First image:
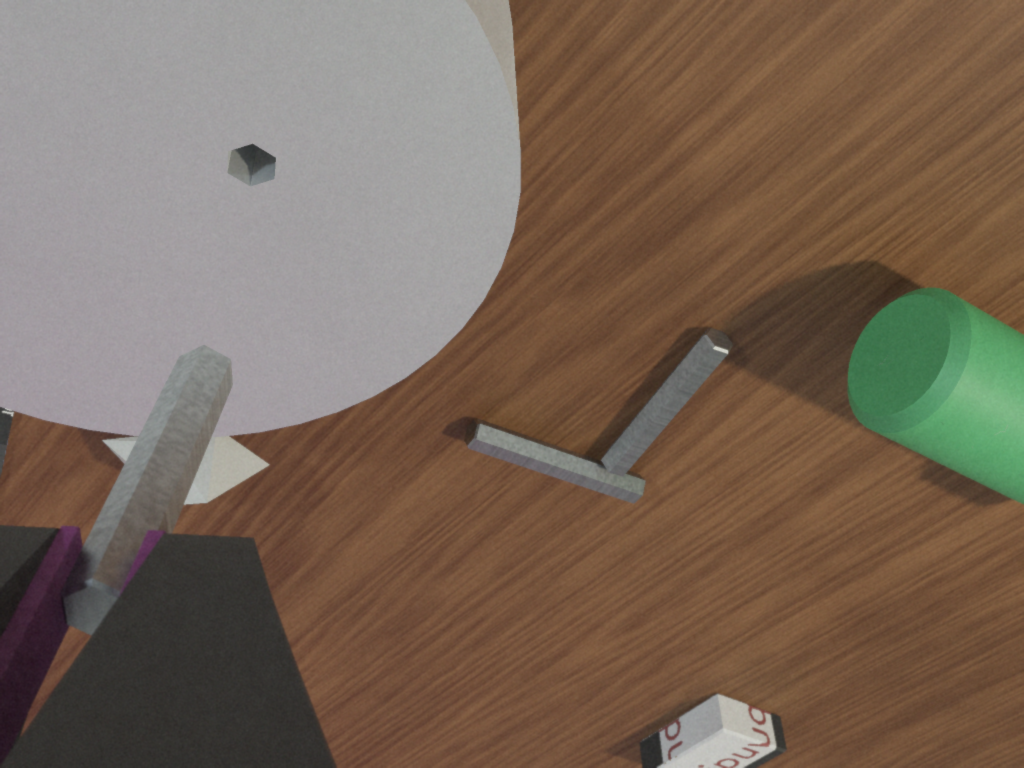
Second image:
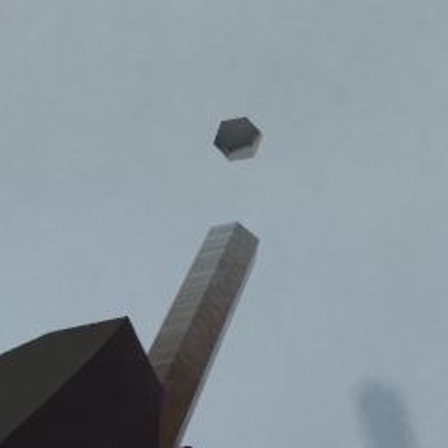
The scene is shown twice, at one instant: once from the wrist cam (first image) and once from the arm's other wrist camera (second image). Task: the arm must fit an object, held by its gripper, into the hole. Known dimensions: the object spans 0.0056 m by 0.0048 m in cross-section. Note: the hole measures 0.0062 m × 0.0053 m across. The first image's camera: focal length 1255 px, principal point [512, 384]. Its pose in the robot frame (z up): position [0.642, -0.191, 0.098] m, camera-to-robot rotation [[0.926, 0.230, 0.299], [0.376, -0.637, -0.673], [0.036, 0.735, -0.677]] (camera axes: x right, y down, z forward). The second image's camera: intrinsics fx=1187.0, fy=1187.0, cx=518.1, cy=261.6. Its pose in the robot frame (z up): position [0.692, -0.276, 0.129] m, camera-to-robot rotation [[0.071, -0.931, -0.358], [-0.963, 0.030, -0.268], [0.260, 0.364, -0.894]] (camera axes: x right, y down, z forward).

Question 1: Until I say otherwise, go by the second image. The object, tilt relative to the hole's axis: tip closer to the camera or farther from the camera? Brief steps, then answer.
Tip at [233, 243]
20 mm back along its center line: [181, 358]
If it were straight, that would be at [244, 326]
The difference has a component of 26.1 px farther from the camera
At about 10.74 px/mm, that's 26.1 / 10.74 = 2.4 mm
Its tail end leans asin(2.4 / 20) = 7° that way, so its tip points closer to the camera
So: closer

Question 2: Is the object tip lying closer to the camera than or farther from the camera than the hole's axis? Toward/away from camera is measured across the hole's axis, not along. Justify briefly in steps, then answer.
The second image: tip at [233, 243], hole at [238, 139]
The first image: tip at [206, 369], hole at [251, 165]
Let g be the gap along the axis, d the offset away from the second image's camera, and s the offset to the right in the second image
s ≈ -2.2 mm
In the second image it looks 10.1 mm out along the axis: 0.27 g + 0.96 d + 0.03 s = 10.1
In the first image it looks 19.4 mm out along the axis: 0.62 g + 0.02 d + 0.78 s = 19.4
Solving: g = 34.0 mm, d = 1.0 mm
So: farther

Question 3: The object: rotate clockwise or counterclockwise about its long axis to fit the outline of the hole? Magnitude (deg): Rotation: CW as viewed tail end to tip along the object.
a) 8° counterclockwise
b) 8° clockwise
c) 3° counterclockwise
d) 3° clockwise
b

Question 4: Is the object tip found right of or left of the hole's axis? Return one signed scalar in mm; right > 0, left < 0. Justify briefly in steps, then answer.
Tip at [233, 243], hole at [238, 139]
Gap along the axis ≈ 34.0 mm
Pushed straight in, it lands at [221, 148]
Its miss has a component of 18.0 px left
Scale that way ≈ 8.21 px/mm
Offset = 18.0 / 8.21 = 2.2 mm
So: -2.2
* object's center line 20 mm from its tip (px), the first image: [151, 491]
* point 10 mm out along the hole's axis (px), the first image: [241, 222]
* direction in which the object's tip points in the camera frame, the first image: [0.01, -0.50, 0.87]
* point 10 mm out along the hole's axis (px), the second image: [242, 162]
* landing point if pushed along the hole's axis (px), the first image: [245, 148]

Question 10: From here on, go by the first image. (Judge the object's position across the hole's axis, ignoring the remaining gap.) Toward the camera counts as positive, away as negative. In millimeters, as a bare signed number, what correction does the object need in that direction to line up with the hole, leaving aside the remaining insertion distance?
-2.2

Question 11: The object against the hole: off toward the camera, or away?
toward the camera
